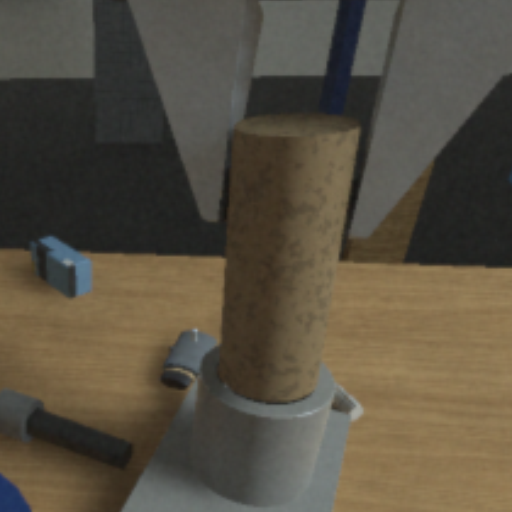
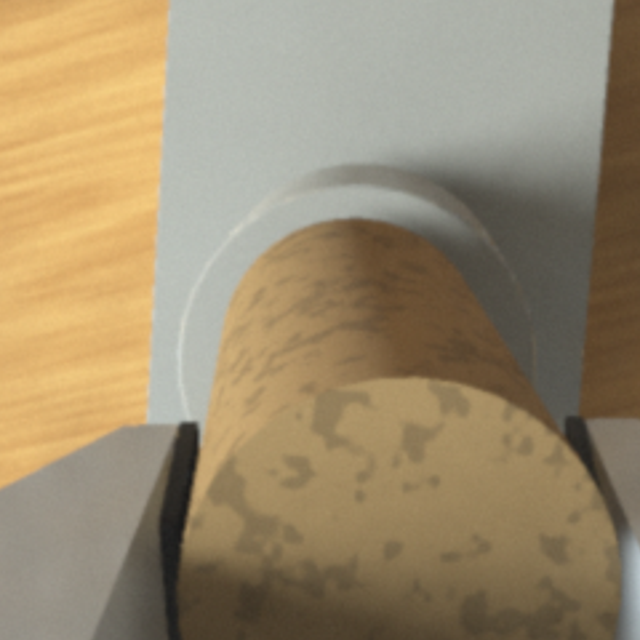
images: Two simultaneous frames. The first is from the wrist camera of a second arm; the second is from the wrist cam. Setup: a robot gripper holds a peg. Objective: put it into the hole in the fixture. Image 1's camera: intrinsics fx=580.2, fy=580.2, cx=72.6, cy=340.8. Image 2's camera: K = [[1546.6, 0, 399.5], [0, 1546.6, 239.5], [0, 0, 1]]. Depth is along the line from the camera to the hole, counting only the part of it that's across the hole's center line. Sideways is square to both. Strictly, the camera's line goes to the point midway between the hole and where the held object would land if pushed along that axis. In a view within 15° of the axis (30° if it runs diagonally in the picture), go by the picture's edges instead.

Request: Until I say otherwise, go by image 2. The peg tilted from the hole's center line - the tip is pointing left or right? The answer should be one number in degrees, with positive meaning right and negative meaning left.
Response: -3

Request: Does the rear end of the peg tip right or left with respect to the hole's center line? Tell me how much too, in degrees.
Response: 3° right
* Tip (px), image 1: (267, 373)
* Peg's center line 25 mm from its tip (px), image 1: (274, 304)
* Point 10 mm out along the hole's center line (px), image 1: (270, 348)

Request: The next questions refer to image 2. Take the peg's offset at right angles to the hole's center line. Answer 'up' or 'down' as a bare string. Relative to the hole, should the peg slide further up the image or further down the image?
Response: down

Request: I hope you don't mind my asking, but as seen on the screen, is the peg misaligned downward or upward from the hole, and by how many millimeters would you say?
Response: Upward, 2.5 mm
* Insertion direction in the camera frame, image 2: [-0.01, -0.11, 0.99]
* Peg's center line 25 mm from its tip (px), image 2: (363, 401)
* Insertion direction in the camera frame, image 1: [0.04, 0.83, 0.56]
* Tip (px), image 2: (352, 346)
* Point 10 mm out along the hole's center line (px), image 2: (356, 380)
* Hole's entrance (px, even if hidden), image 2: (357, 363)

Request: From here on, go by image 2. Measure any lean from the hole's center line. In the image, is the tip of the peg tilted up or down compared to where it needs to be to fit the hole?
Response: up

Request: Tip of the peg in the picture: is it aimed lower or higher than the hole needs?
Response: higher
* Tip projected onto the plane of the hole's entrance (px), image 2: (352, 343)
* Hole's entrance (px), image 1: (265, 373)
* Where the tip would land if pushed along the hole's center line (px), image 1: (266, 378)

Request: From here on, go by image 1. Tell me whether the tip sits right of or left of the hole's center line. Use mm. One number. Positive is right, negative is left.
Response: 0.5

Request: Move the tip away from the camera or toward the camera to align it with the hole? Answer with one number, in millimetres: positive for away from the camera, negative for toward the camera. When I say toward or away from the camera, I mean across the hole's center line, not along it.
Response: 2.5

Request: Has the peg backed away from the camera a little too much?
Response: No
